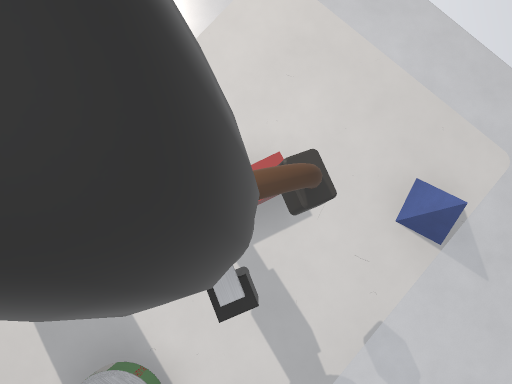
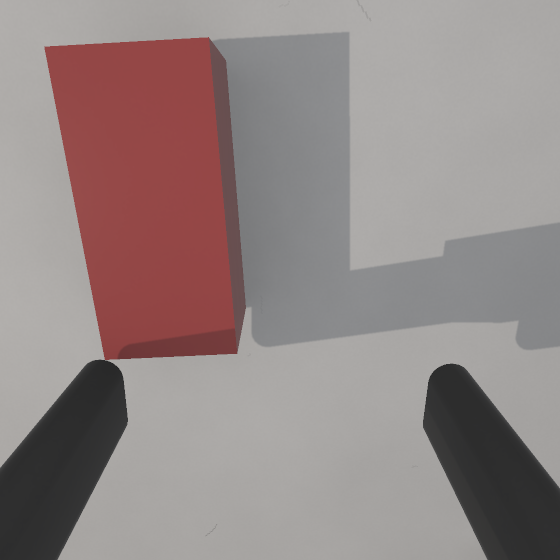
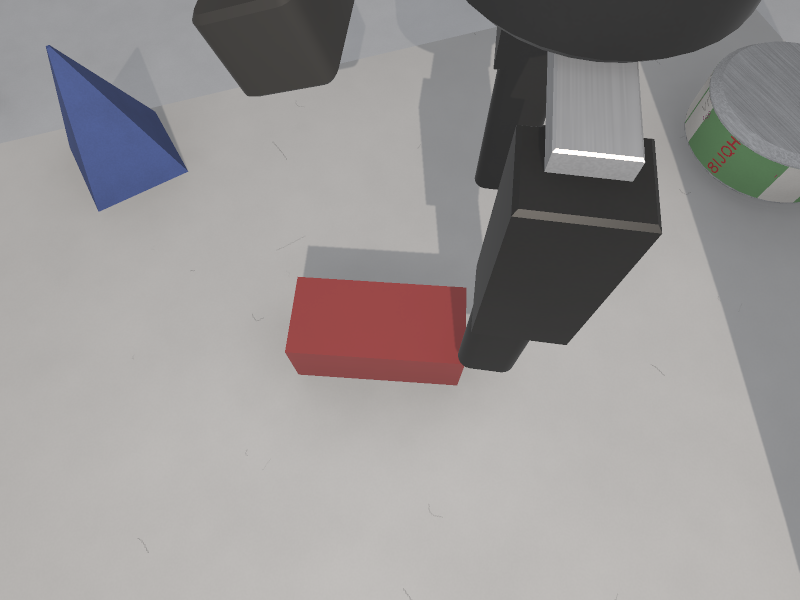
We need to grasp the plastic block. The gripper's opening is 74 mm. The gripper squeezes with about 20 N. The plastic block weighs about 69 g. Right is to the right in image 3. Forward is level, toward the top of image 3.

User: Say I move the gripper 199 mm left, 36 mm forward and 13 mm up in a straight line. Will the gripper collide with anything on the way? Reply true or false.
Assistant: true
